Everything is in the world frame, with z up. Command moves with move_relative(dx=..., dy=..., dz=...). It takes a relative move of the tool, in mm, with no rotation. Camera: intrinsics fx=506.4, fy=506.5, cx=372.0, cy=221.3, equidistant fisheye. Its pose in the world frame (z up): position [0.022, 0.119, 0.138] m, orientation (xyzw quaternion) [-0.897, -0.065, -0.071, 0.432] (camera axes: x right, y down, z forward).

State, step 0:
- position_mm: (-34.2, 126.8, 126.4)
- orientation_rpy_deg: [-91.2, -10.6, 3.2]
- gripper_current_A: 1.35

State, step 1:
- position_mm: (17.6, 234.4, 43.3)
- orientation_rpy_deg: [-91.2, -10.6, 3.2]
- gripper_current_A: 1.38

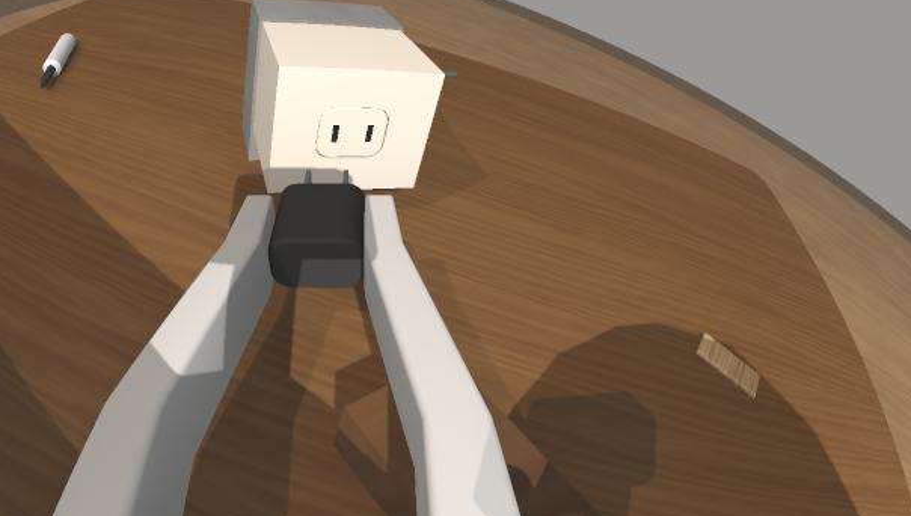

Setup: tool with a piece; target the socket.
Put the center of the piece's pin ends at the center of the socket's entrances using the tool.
move_relative(dx=5.6, dy=14.1, dz=10.6)

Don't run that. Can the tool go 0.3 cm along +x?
move_relative(dx=3.0, dy=0.0, dz=0.0)

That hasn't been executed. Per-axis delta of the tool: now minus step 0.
(51.8, 107.6, -83.1)

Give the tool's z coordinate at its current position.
43.3
